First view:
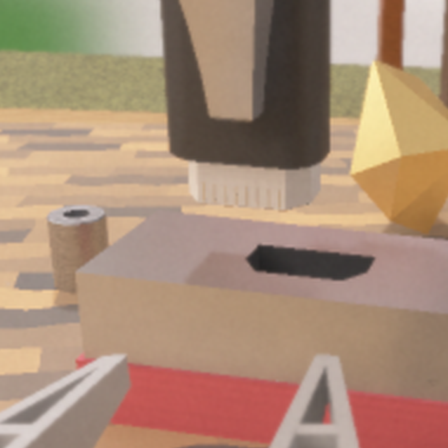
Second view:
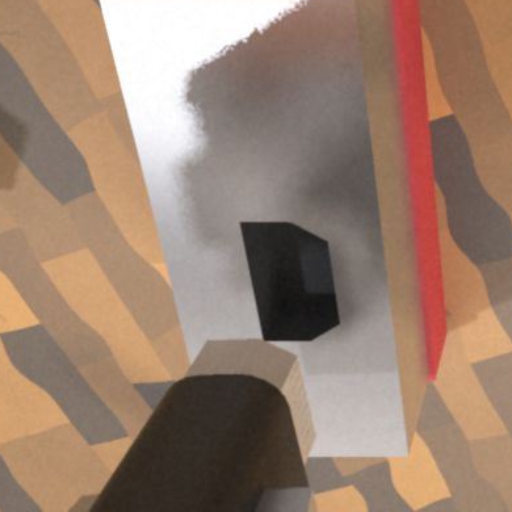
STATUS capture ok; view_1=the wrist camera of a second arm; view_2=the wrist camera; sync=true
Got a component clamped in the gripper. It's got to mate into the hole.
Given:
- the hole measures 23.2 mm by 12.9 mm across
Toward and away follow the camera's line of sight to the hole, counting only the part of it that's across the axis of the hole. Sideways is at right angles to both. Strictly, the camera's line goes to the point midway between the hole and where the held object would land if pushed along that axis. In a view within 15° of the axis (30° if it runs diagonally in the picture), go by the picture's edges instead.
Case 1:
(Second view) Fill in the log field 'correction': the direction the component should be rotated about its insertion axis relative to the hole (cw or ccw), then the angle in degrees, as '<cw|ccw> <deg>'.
cw 2
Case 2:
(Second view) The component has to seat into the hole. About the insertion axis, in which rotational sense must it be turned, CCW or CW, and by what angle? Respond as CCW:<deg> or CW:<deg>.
CW:2
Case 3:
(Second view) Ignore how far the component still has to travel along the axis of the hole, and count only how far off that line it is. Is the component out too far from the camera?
Yes
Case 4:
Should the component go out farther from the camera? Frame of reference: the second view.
No
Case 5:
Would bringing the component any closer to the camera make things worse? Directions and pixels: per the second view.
No
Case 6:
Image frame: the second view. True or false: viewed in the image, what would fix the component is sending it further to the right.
False
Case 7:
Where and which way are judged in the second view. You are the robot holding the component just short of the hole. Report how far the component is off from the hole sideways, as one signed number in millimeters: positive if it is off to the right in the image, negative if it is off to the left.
+4 mm
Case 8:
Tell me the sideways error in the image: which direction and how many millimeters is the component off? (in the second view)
Right, 4 mm
